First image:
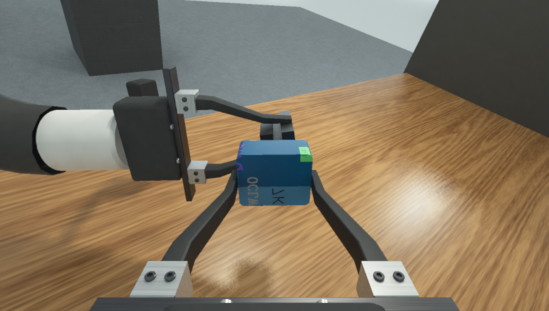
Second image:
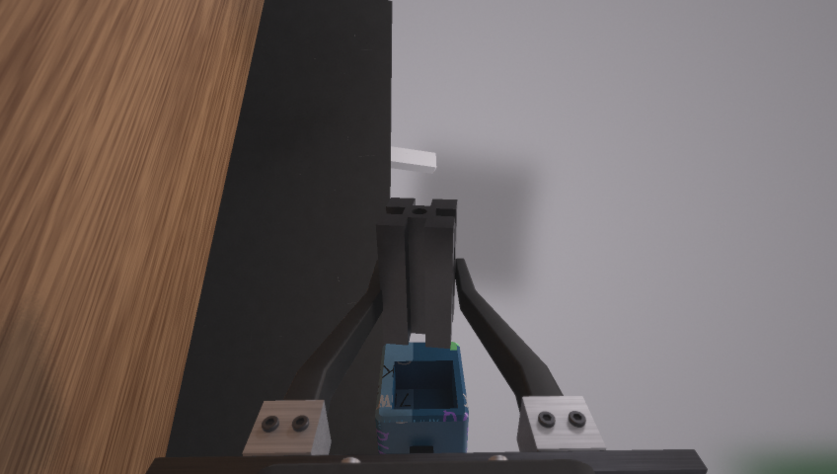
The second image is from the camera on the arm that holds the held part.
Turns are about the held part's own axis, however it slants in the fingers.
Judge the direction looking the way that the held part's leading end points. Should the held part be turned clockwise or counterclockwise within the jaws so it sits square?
Counterclockwise
